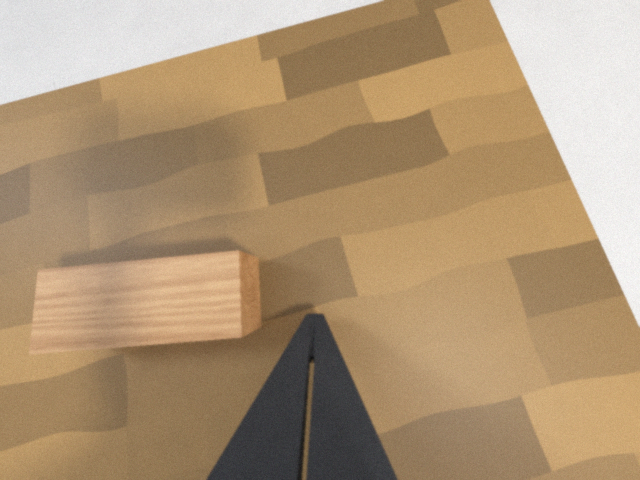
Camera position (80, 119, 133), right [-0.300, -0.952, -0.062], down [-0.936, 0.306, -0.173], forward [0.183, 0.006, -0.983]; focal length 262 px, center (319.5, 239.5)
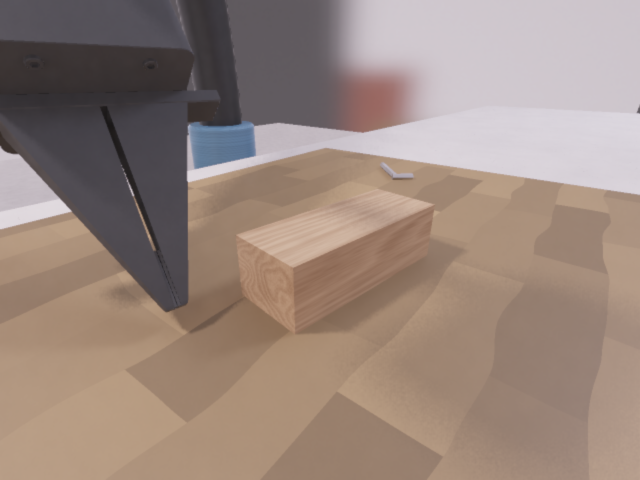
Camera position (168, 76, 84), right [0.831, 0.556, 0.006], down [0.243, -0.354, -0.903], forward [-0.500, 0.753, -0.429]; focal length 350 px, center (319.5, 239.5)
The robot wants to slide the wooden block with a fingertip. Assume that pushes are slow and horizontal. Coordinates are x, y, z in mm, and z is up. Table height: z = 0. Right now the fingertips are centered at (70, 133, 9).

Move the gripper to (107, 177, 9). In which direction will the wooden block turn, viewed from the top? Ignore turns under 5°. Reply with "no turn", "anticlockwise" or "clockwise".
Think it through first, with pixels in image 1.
The push goes from (315, 316) to (206, 267).
In image 1, it goes mostly left.
The center of mass is at (157, 300). Projected to the push's height, it's at (163, 299).
The push's line passes above the center of mass.
Pushing left, above the center of mass, turns it counterclockwise.
Answer: anticlockwise

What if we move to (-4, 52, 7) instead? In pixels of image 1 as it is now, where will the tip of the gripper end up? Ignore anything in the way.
(553, 433)
